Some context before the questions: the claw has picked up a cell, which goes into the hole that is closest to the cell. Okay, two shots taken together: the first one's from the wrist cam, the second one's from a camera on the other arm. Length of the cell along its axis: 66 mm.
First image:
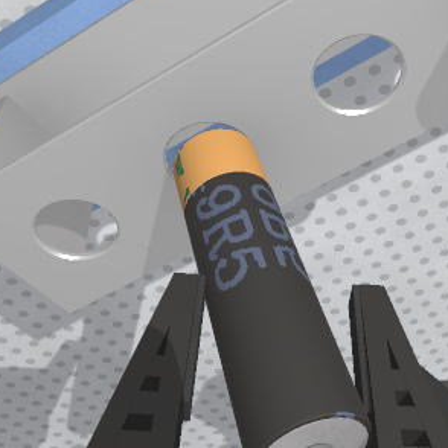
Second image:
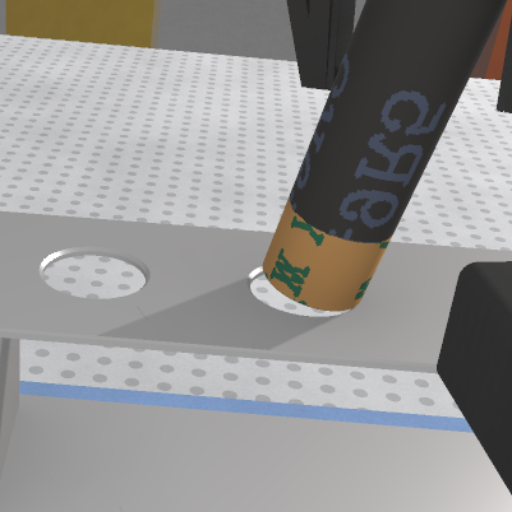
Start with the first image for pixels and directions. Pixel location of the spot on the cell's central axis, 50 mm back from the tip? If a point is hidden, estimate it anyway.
[281, 362]
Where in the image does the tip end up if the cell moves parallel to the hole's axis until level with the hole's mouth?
[214, 156]
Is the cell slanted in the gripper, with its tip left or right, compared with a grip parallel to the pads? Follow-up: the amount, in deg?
left, 17 deg
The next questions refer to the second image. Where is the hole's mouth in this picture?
[303, 288]
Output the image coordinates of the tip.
[311, 281]
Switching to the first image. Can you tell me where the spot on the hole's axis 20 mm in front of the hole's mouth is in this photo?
[210, 225]
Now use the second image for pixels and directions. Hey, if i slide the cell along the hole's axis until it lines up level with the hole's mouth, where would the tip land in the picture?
[309, 289]
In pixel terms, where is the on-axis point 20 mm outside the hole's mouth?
[323, 183]
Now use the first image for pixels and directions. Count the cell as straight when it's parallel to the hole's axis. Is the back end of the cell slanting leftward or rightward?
It slants rightward.
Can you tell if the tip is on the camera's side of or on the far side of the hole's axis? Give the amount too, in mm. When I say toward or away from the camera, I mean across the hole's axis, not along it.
0 mm
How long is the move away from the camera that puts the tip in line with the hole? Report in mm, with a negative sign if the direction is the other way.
0
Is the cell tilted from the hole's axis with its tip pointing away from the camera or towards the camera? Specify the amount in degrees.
away, 1 deg
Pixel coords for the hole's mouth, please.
[208, 158]
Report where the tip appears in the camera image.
[214, 162]
